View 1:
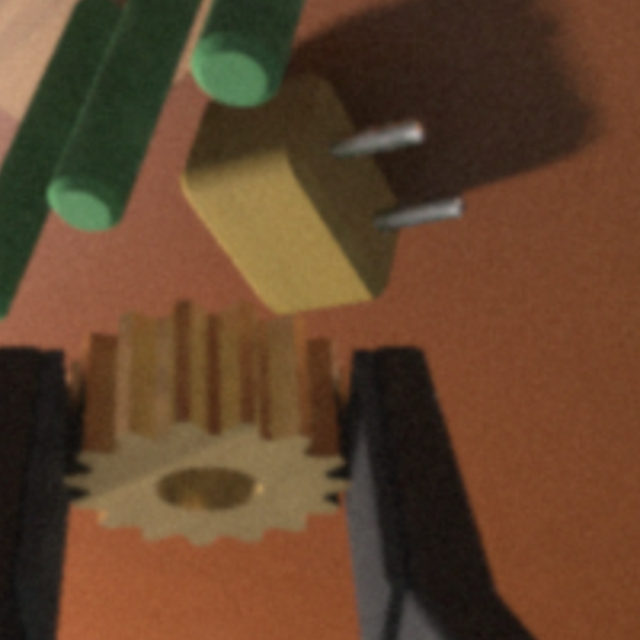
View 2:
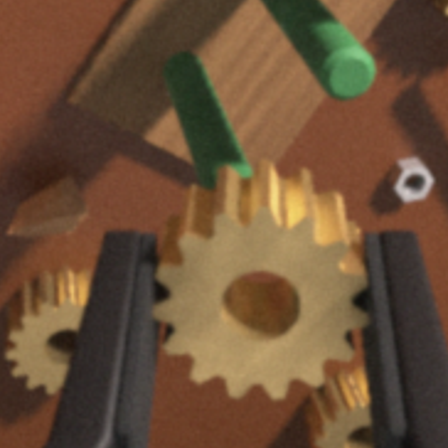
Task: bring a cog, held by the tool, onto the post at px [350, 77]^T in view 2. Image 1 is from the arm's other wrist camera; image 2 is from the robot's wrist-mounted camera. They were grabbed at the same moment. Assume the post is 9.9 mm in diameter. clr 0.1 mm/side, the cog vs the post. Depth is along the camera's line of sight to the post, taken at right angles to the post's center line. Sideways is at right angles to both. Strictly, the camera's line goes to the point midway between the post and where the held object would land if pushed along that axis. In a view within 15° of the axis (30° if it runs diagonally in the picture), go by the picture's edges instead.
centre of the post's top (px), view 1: (82, 211)
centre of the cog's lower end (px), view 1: (206, 374)
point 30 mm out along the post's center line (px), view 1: (4, 409)
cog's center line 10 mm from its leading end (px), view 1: (207, 463)
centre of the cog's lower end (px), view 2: (260, 250)
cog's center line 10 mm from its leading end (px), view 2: (260, 293)
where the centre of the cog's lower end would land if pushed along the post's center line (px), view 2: (221, 153)
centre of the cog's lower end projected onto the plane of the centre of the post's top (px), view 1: (263, 179)

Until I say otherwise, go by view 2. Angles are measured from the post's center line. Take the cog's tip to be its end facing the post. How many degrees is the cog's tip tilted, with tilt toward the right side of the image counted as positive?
10°

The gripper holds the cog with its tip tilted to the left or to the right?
The tip is tilted to the right.

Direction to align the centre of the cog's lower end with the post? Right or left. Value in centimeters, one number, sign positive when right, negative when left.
+2.52

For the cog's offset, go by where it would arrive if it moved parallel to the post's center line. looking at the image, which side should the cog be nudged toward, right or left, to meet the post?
right

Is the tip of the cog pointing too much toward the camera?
No

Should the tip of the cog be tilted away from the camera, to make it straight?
No
